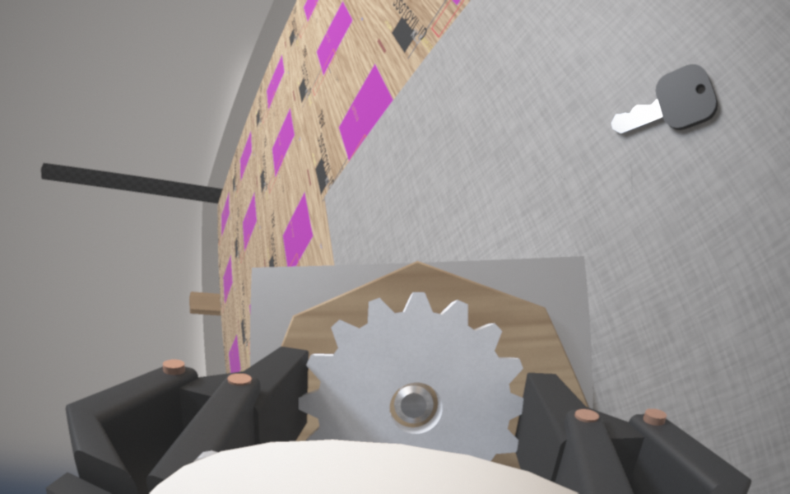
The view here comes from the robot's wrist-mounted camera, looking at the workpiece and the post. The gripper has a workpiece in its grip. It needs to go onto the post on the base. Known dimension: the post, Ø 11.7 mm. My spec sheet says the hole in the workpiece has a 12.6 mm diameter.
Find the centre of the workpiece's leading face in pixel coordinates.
[413, 403]
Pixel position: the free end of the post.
[413, 405]
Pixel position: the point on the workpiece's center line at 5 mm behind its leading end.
[415, 406]
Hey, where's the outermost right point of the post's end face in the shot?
[426, 405]
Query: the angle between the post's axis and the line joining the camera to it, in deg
8.3
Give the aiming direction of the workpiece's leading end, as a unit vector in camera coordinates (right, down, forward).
[-0.04, 0.21, 0.98]
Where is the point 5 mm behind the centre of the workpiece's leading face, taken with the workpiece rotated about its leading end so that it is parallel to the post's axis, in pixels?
[413, 406]
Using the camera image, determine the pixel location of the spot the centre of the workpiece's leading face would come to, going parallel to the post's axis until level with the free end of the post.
[414, 395]
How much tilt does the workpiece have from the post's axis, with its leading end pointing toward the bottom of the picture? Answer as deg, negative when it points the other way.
-0.8
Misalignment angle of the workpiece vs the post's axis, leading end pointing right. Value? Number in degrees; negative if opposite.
-6.2
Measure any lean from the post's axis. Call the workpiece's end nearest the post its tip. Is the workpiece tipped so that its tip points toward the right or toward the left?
Its tip points toward the left.
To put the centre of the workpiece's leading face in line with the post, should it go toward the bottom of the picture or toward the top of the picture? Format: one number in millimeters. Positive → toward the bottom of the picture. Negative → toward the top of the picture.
+3.1
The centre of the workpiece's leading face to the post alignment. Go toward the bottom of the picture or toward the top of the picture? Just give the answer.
Down
